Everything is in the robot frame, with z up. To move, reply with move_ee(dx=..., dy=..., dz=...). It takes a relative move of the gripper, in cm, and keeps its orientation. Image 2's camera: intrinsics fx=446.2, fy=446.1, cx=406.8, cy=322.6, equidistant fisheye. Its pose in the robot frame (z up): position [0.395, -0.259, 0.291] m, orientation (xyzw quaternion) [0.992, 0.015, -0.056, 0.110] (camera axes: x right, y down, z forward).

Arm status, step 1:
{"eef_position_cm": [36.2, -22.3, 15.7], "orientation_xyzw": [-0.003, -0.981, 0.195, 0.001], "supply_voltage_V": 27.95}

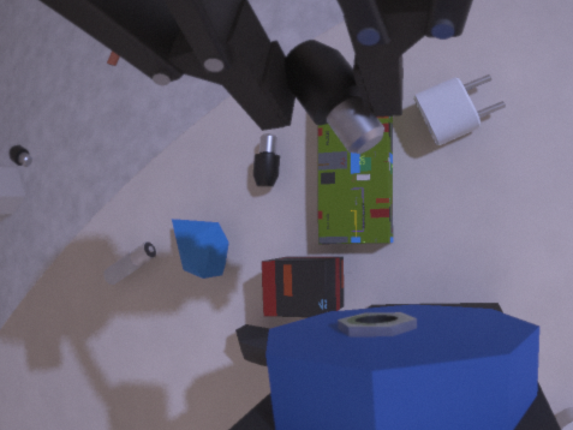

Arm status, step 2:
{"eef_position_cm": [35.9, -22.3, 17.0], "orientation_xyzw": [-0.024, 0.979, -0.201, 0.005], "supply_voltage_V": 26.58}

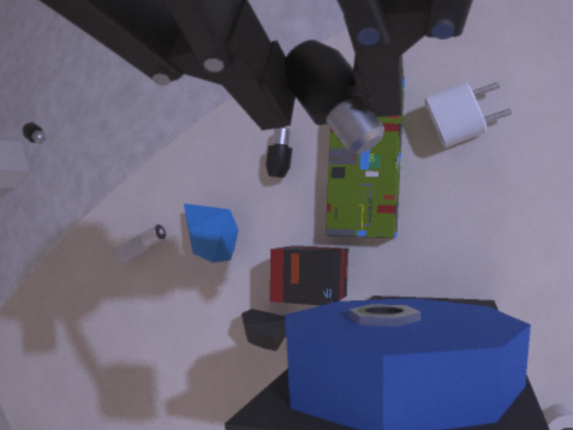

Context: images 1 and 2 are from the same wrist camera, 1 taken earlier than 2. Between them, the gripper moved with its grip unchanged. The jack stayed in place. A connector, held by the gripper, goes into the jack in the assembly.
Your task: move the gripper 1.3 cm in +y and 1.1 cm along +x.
move_ee(dx=1.1, dy=1.3, dz=0.0)
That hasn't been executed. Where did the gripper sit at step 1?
[36.2, -22.3, 15.7]
